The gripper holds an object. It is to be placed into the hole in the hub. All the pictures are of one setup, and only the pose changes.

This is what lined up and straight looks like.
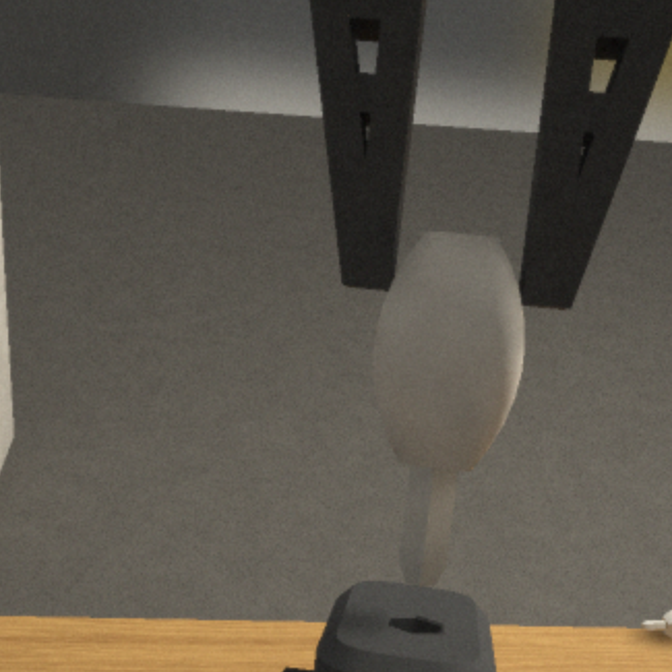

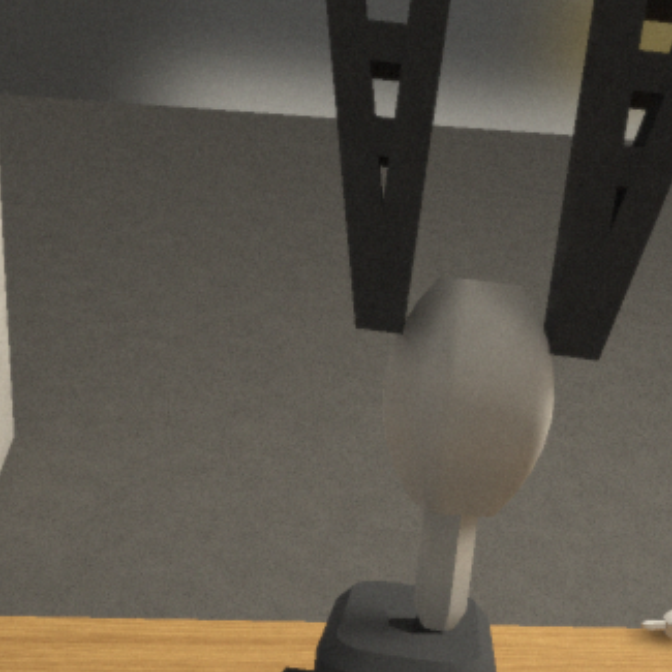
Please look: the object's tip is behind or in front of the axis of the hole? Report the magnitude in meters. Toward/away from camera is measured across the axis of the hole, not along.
0.0000 m

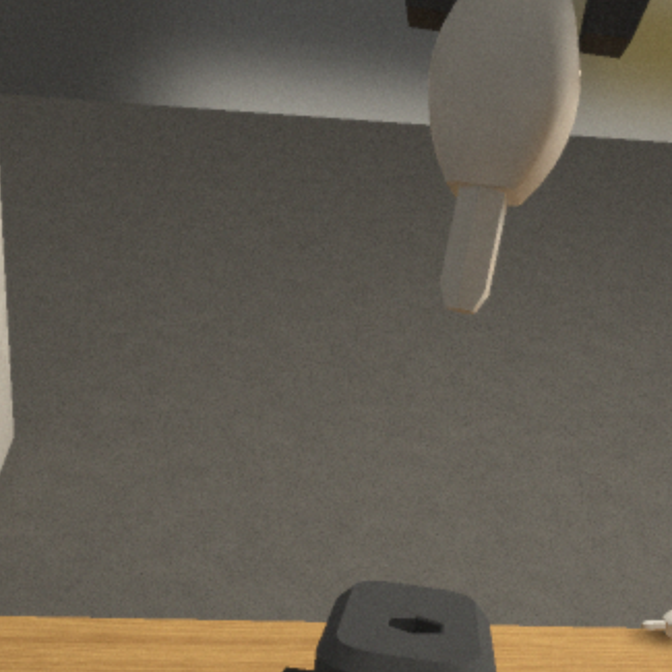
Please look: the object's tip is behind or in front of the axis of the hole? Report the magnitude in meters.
0.0034 m behind

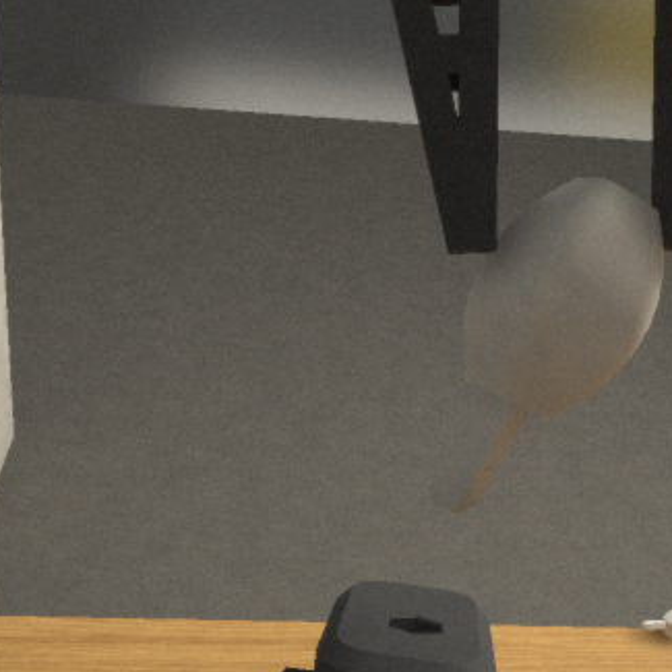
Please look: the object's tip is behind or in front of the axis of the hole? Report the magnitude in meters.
0.0000 m

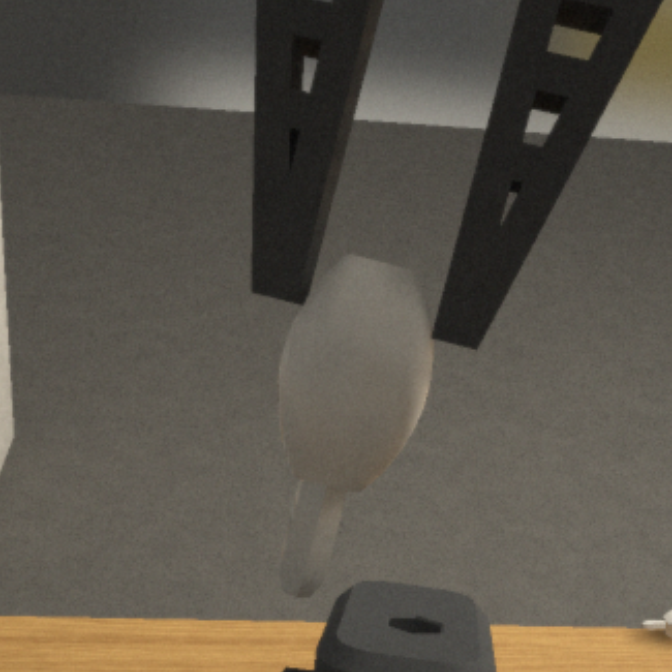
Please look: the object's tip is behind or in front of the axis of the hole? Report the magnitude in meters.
0.0012 m behind

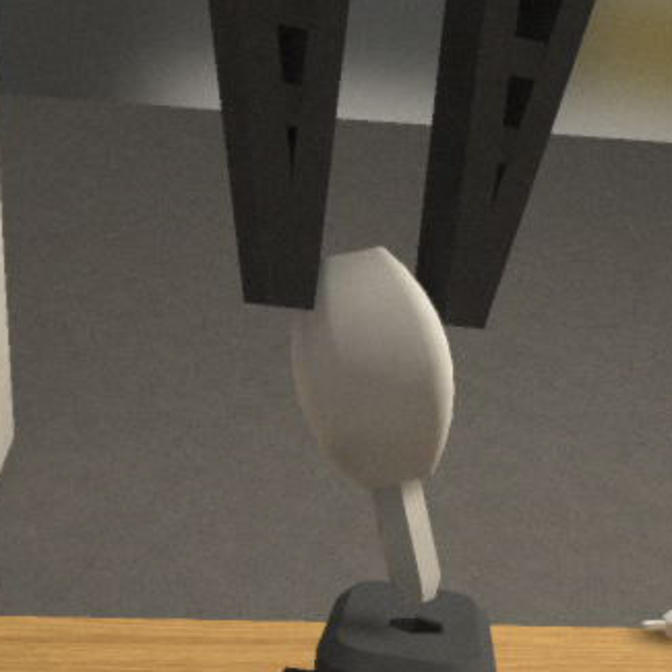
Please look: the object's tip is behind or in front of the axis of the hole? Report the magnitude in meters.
0.0014 m in front

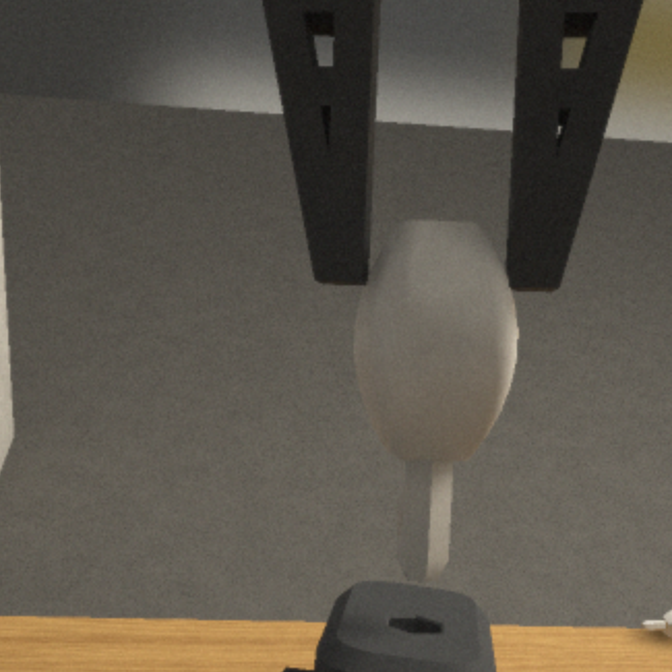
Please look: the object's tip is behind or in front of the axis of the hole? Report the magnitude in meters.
0.0017 m in front

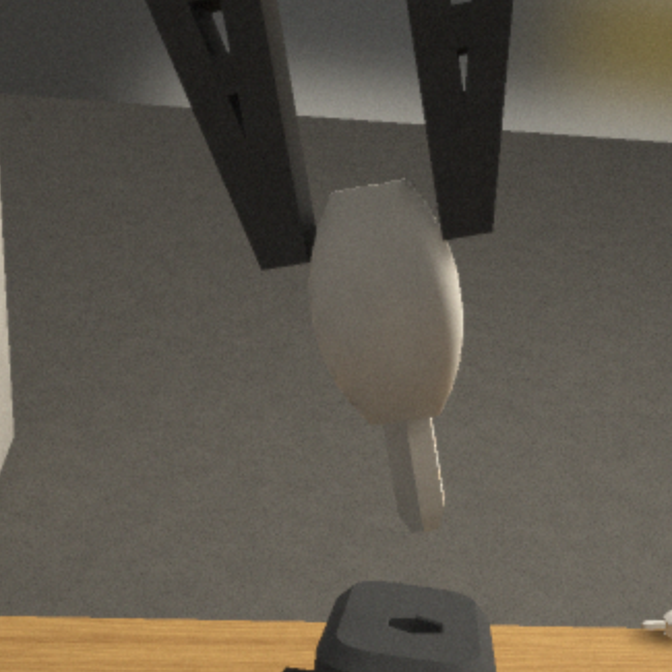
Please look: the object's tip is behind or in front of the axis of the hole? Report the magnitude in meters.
0.0016 m behind
